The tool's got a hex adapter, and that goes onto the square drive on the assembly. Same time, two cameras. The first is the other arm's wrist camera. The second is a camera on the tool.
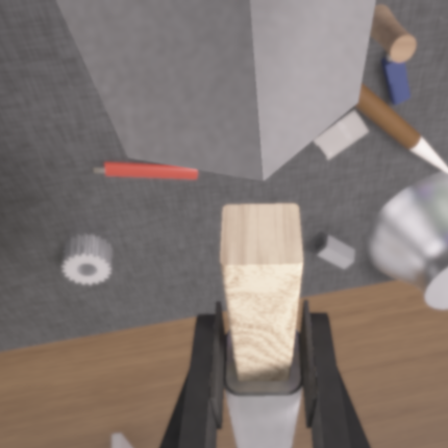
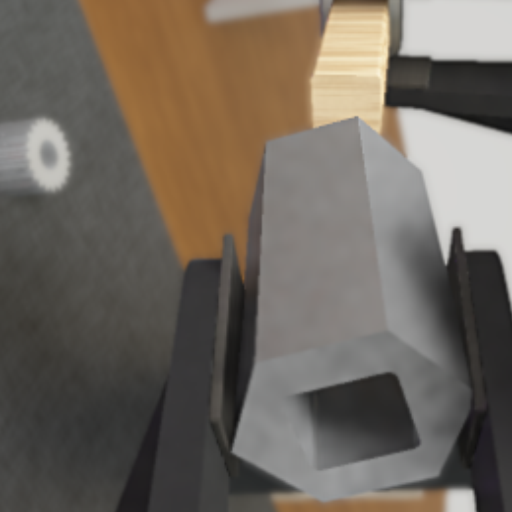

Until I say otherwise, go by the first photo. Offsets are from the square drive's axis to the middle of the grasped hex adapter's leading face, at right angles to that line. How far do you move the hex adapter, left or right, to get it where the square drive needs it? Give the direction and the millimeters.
2.5 mm right

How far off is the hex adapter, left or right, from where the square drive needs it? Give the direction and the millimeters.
2.5 mm left

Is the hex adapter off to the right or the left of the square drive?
It's off to the left.

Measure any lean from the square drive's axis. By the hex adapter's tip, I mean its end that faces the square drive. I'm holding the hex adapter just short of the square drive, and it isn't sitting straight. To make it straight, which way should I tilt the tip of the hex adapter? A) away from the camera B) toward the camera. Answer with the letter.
B

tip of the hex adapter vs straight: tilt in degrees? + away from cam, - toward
+7.3°

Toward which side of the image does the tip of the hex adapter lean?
Right

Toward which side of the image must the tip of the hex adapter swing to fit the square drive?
Left

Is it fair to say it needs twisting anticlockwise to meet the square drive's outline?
No
